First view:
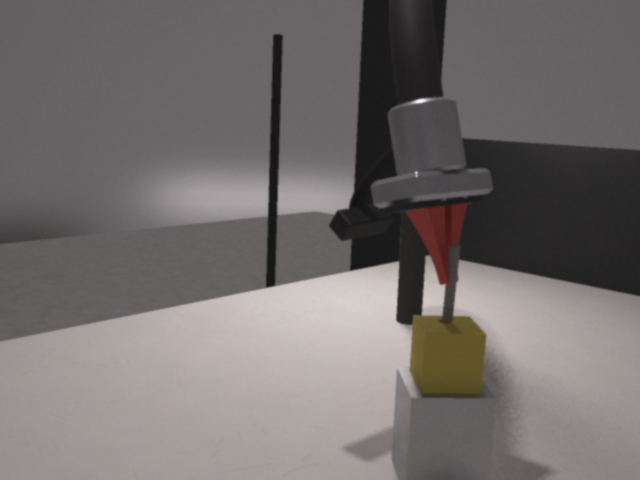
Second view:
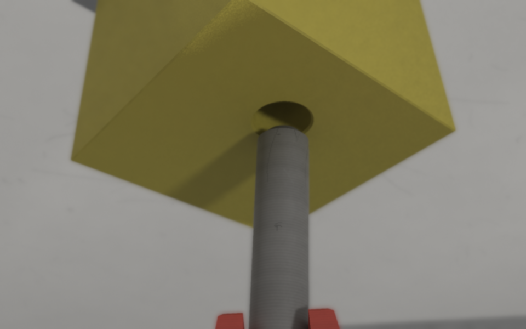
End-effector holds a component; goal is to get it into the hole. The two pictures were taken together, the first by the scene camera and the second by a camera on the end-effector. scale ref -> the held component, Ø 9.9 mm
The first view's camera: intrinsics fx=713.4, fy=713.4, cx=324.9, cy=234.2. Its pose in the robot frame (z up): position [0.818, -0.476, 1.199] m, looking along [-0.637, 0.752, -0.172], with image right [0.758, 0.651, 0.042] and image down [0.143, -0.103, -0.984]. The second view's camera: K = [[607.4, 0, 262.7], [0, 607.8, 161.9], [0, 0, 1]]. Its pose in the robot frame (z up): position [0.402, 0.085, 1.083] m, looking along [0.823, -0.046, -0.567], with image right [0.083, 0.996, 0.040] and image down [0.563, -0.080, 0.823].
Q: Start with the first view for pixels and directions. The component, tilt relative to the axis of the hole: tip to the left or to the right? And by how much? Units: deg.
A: left, 1.4 degrees
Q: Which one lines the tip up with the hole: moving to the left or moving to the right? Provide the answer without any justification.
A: left
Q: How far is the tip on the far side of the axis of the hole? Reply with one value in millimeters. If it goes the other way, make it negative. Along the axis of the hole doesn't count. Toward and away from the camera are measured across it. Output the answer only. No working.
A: -2
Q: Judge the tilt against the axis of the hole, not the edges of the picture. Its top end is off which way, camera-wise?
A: Toward the camera.
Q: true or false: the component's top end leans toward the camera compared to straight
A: true
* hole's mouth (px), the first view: (444, 321)
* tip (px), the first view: (447, 321)
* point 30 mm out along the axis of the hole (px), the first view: (446, 290)
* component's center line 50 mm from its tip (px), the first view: (452, 270)
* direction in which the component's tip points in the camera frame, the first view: [-0.05, 0.96, 0.28]
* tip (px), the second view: (283, 134)
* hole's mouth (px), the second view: (282, 121)
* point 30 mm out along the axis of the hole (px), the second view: (292, 267)
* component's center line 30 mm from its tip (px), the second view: (279, 284)
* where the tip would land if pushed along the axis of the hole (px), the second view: (283, 132)
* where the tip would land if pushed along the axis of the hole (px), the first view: (447, 322)
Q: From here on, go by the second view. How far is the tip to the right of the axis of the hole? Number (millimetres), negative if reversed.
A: 0
